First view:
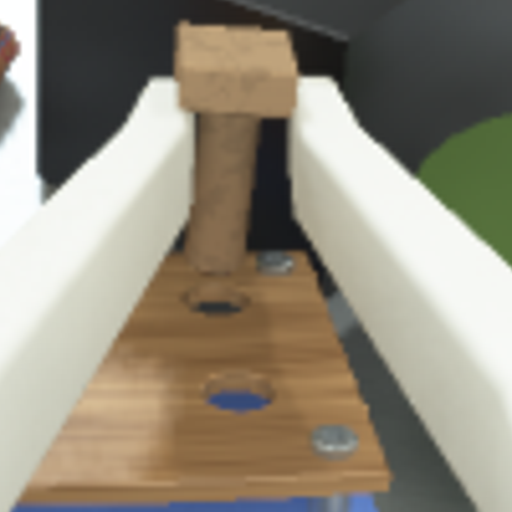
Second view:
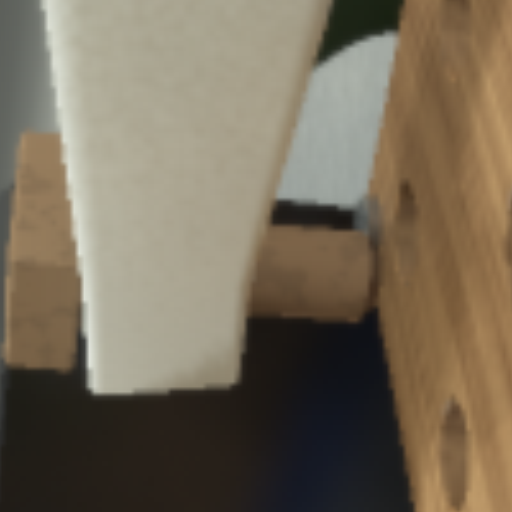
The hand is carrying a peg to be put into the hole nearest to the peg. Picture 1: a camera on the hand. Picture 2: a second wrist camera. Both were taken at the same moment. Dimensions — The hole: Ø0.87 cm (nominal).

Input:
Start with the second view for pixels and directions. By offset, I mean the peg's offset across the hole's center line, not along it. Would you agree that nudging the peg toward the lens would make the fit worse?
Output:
No
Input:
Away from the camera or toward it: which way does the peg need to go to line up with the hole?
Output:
toward
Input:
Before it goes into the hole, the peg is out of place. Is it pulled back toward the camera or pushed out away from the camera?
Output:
Pushed out
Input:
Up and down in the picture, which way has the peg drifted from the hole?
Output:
Down
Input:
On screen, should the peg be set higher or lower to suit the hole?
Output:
higher
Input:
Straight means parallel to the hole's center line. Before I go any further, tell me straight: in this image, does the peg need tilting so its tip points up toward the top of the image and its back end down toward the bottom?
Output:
Yes
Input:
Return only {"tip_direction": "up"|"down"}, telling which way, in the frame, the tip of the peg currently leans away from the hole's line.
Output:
{"tip_direction": "down"}
